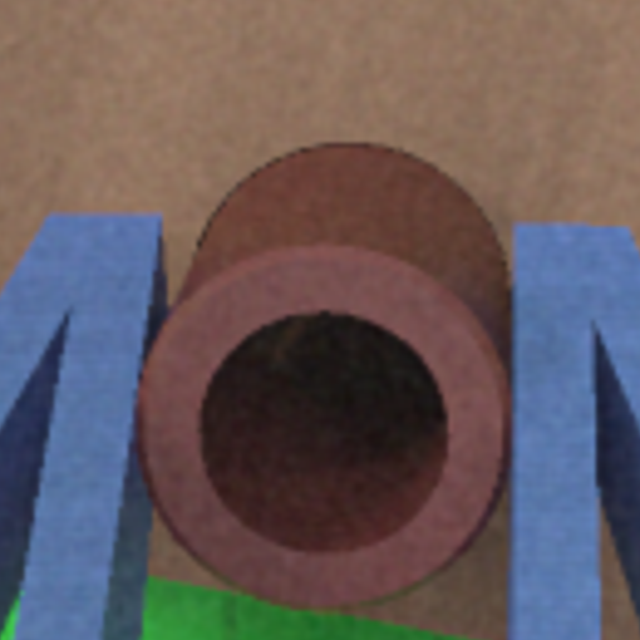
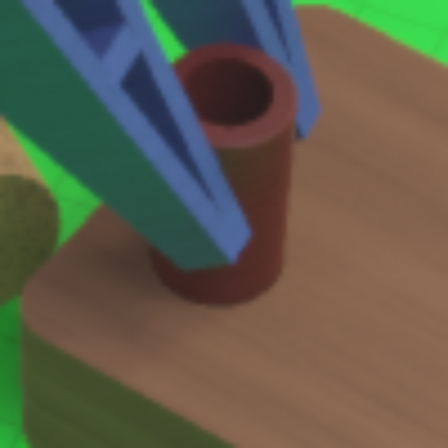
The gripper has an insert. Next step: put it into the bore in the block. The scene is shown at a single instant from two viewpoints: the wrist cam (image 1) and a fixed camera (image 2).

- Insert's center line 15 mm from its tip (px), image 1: x=332, y=391
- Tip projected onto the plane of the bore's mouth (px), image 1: x=350, y=301
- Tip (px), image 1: x=350, y=302
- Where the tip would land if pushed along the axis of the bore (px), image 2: x=217, y=255
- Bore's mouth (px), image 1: x=349, y=302
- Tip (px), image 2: x=217, y=254
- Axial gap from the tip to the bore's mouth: 0.000 m
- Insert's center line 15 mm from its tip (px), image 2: x=224, y=140
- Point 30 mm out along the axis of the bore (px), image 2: x=231, y=17
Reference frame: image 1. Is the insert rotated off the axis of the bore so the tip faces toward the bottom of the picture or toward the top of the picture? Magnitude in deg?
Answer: 0°
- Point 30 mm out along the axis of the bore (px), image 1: x=309, y=506
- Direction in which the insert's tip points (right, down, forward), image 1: [0.01, -0.22, 0.98]
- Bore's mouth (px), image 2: x=217, y=255
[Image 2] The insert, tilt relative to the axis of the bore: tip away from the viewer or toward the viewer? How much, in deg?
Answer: 0°
